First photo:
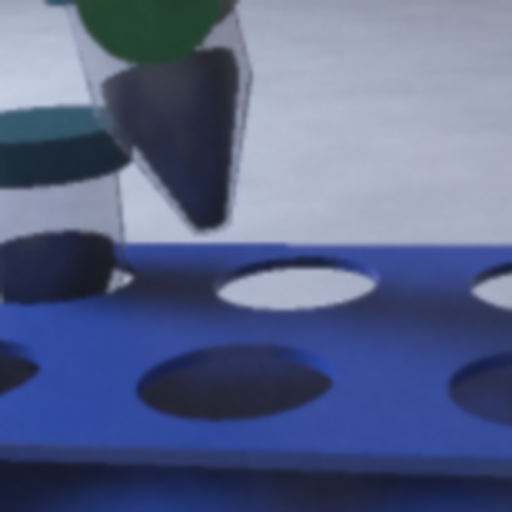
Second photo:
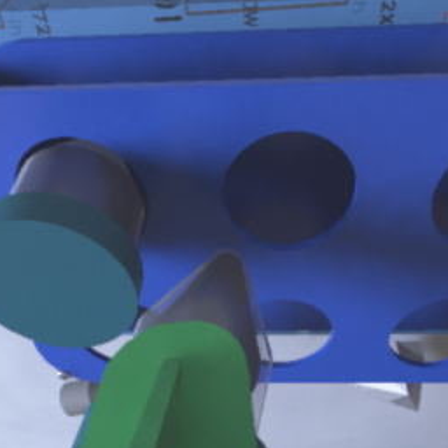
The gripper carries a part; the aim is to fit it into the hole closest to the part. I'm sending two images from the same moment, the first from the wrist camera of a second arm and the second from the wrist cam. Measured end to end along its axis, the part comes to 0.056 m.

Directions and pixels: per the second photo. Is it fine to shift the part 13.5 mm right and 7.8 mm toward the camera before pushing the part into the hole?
Not yet. Swing the part's rear end 10 deg right and 5 deg toward the camera, pivoting on its tip. Then make that move, and slide it straight in.

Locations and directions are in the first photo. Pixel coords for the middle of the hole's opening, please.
(296, 281)

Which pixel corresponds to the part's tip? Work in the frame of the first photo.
(211, 228)

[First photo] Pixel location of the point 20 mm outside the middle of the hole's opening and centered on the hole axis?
(290, 178)

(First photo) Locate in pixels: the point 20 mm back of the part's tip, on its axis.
(183, 125)

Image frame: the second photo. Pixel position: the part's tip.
(229, 260)

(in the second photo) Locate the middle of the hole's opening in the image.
(288, 197)

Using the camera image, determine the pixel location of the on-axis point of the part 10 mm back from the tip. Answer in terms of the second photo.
(220, 292)

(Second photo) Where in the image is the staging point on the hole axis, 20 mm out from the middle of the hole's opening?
(291, 253)

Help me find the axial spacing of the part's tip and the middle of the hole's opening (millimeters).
12.6 mm

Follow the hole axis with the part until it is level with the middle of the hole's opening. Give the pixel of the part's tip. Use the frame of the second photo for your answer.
(231, 226)

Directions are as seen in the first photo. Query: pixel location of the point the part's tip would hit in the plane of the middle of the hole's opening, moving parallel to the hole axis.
(216, 293)

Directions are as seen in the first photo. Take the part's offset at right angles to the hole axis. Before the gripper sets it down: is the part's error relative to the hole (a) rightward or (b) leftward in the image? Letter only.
b

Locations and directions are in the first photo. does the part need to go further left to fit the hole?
no

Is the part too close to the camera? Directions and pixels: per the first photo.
Yes.
